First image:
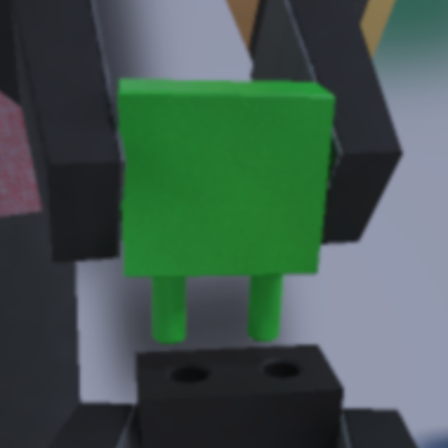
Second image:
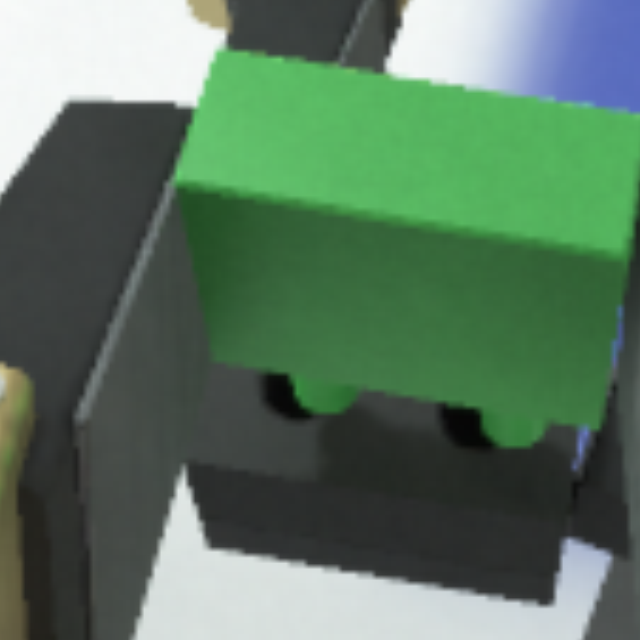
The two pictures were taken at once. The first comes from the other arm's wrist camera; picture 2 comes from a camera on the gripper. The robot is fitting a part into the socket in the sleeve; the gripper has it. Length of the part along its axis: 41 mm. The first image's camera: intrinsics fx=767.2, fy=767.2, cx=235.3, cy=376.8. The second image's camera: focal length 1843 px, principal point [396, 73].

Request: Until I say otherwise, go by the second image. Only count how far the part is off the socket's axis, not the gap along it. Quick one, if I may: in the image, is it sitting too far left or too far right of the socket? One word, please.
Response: right
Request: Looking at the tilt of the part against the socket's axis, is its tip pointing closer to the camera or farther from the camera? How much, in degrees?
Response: closer, 2°
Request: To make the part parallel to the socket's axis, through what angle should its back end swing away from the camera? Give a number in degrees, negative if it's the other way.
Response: -2
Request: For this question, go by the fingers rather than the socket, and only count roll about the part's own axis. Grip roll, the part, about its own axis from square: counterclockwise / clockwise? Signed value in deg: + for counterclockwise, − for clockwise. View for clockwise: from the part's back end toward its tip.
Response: -8
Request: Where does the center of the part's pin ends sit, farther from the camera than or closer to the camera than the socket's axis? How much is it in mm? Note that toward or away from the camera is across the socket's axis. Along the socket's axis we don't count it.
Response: closer, 2.9 mm
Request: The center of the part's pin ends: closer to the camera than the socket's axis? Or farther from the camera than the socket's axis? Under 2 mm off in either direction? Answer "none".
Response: closer
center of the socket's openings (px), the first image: [235, 370]
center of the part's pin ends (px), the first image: [216, 337]
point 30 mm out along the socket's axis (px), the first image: [240, 197]
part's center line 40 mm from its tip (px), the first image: [223, 91]
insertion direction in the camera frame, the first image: [-0.02, 0.89, 0.46]
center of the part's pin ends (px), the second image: [420, 402]
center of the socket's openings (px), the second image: [390, 396]
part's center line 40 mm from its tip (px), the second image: [413, 152]
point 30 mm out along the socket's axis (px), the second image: [382, 238]
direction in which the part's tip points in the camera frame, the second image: [0.02, 0.57, 0.82]
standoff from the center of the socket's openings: 5.3 mm
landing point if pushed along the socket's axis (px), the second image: [420, 426]
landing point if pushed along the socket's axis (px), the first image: [216, 364]
